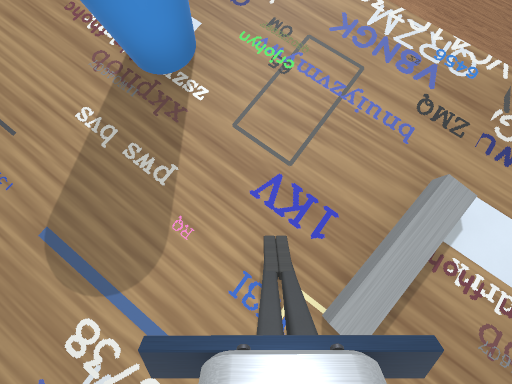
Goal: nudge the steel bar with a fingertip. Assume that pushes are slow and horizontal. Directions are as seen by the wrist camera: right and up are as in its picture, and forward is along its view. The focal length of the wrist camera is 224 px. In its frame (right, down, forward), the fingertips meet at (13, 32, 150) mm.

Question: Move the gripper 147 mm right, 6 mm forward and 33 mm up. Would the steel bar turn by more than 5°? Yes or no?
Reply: Yes
